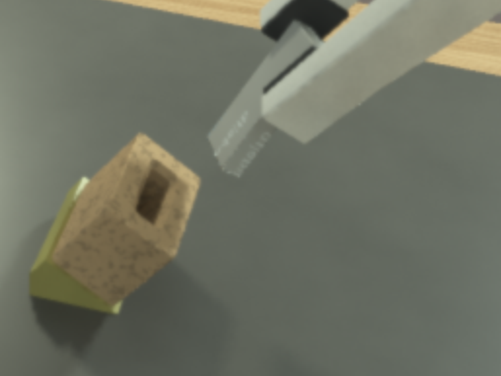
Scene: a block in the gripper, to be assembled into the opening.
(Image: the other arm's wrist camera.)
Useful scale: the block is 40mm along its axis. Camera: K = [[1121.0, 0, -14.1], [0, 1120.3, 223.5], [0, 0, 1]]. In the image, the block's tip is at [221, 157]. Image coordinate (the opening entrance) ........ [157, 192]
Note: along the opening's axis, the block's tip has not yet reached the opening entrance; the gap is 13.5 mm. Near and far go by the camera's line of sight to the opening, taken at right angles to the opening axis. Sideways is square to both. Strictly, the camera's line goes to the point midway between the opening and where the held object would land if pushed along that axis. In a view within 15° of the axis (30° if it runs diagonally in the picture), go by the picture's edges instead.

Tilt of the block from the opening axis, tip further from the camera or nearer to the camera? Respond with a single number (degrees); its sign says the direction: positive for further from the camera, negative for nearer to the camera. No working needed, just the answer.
-16
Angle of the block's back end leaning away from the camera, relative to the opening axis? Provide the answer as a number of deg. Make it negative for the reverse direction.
16
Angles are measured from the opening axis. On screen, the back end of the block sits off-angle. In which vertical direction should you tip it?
Down
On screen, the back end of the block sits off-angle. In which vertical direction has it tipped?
Up
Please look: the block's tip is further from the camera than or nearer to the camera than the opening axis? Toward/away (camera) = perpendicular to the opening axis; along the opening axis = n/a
further
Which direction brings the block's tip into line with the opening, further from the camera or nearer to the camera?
nearer
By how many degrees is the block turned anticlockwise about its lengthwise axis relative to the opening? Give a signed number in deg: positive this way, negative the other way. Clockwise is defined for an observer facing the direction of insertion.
13
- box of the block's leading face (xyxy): [207, 137, 236, 177]
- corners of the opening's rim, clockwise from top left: [155, 163], [175, 178], [158, 223], [138, 208]
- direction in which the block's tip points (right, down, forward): [-0.50, 0.75, 0.43]
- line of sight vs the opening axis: 54°
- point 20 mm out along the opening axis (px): [203, 152]
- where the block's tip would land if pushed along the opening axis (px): [190, 183]
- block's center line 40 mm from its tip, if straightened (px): [326, 68]
